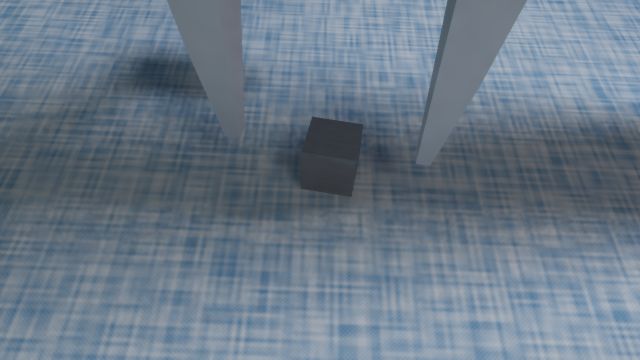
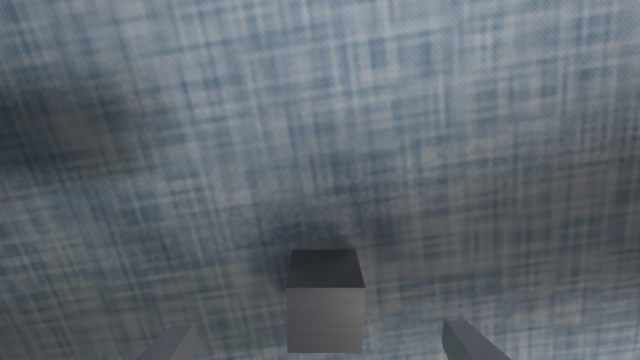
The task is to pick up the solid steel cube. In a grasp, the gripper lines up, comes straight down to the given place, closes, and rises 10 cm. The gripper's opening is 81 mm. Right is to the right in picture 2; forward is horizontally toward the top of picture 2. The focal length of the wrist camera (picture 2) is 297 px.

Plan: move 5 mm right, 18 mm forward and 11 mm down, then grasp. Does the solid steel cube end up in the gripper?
Yes.

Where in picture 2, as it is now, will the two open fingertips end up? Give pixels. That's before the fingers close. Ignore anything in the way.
(218, 266) and (450, 263)

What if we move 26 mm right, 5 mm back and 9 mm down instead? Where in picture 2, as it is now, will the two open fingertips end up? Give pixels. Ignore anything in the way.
(280, 328) and (503, 324)

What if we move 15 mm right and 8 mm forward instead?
(240, 314) and (490, 311)

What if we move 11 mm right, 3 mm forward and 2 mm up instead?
(229, 330) and (482, 326)
